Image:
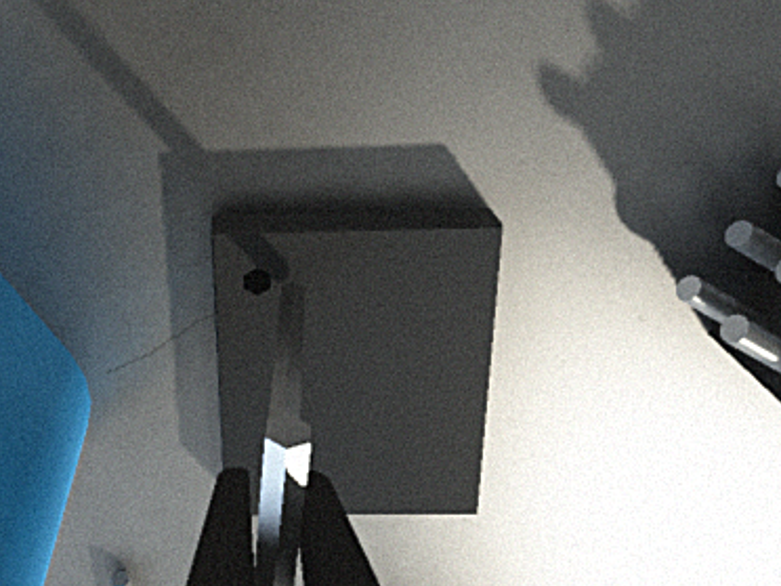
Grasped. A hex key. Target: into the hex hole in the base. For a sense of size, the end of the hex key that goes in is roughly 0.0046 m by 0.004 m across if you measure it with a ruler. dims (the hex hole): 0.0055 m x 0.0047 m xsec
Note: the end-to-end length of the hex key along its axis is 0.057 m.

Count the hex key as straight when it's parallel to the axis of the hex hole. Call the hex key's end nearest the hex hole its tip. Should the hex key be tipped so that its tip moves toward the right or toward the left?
Its tip should move toward the left.
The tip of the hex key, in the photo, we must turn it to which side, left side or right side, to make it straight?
left
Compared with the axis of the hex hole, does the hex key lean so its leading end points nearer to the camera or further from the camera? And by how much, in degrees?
0°
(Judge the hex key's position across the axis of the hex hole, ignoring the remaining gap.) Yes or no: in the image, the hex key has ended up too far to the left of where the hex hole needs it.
No
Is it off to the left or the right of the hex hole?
right
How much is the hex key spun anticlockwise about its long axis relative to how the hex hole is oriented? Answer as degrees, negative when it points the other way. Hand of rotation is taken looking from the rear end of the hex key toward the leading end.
-5
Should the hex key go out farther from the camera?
No
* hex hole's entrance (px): (257, 281)
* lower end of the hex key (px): (292, 292)
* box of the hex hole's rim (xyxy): [243, 268, 270, 294]
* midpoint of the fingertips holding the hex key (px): (271, 486)
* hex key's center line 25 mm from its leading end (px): (286, 388)
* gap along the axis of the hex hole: 1.6 mm
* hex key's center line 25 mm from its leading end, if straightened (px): (306, 387)
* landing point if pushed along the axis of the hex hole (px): (292, 287)
